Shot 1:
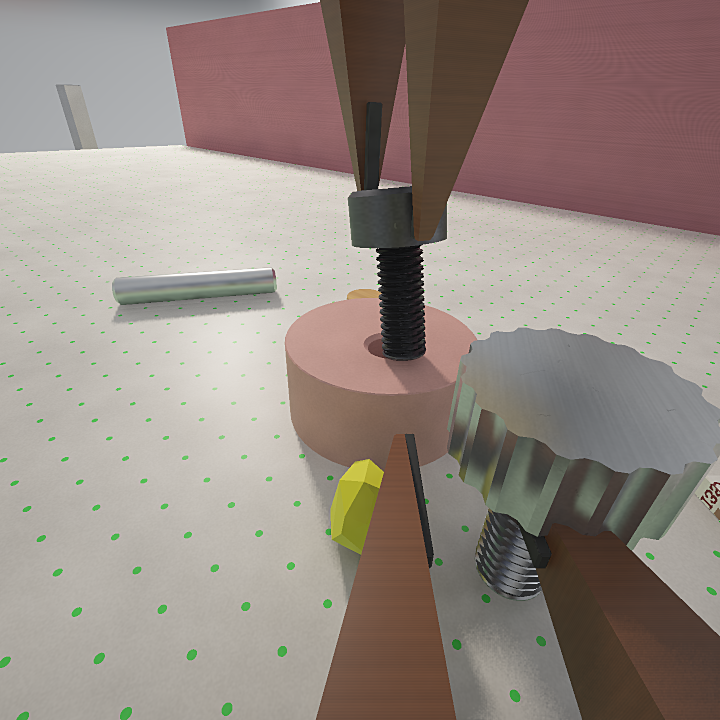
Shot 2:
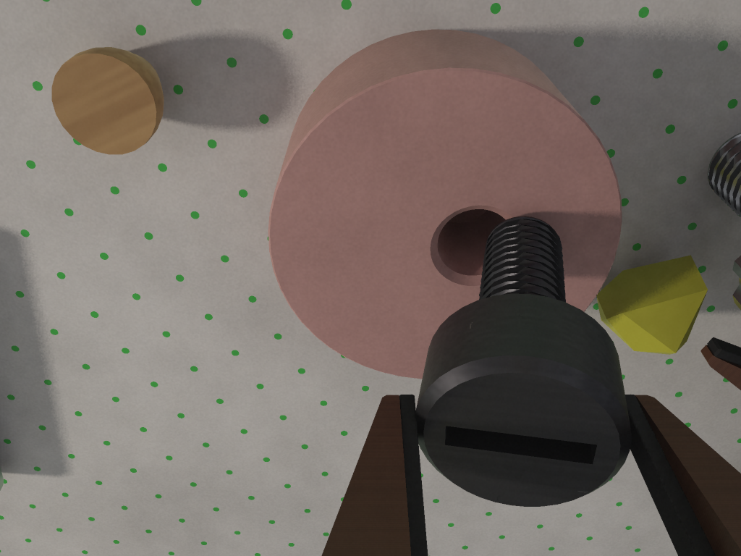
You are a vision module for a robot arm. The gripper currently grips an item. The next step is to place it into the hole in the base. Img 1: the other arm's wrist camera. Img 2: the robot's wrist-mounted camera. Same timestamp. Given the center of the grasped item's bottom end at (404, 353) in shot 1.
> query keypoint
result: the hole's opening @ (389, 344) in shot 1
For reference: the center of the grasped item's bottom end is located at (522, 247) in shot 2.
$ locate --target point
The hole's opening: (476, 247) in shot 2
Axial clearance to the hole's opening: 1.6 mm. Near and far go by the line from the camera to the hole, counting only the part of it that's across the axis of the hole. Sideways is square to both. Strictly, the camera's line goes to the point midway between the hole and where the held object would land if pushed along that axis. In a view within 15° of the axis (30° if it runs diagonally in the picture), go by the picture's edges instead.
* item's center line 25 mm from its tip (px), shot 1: (400, 283)
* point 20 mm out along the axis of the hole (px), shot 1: (393, 295)
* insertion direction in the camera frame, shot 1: [-0.03, 0.84, 0.53]
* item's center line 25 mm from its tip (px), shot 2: (521, 319)
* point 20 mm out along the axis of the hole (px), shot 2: (491, 299)
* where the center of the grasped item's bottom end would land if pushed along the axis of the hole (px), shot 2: (521, 243)
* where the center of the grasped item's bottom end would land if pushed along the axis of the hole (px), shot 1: (403, 357)
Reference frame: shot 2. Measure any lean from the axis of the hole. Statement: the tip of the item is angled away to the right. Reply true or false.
true
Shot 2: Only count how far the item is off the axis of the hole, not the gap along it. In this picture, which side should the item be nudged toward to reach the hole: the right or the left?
It should be nudged toward the left.
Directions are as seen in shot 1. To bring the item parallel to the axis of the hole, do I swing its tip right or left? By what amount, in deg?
8° left
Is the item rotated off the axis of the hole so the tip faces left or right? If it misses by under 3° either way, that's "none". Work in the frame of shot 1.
right
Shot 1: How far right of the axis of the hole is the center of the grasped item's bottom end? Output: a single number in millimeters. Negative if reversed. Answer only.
5.4
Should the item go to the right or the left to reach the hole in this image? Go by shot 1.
The left
